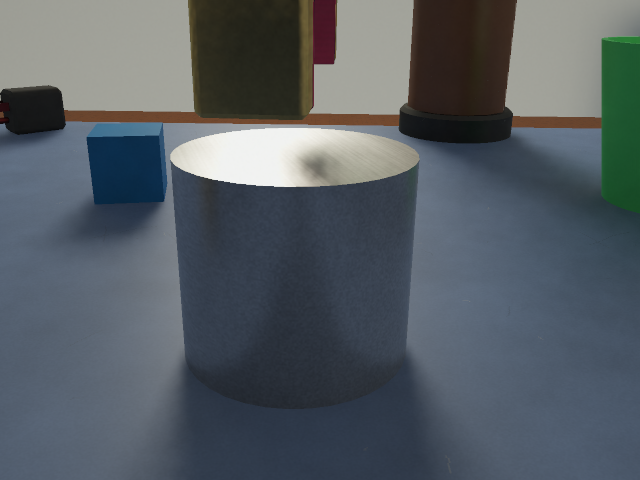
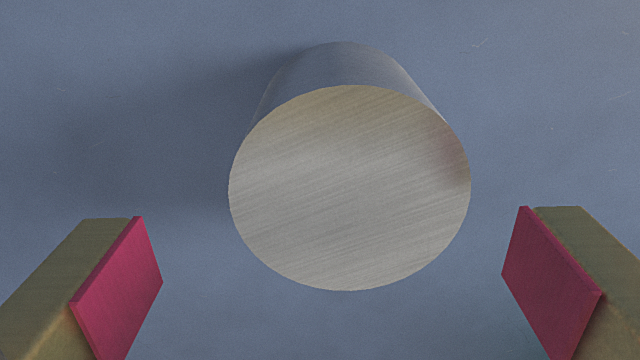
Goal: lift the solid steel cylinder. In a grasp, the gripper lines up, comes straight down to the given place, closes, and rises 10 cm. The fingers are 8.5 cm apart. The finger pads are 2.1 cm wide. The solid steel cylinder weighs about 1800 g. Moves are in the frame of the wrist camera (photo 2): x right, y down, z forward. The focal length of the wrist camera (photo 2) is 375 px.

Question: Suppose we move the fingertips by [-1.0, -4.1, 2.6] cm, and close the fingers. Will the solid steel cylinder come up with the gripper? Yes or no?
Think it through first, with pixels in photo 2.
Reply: Open fingertips: [158, 103] and [433, 94]
Their height above the table: 4.0 cm
Way in: a finger hits the solid steel cylinder at [464, 152].
Answer: No

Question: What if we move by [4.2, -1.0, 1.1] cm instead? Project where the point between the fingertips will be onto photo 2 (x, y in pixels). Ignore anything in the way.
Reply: [483, 203]

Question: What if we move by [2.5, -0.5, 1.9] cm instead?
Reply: [413, 215]
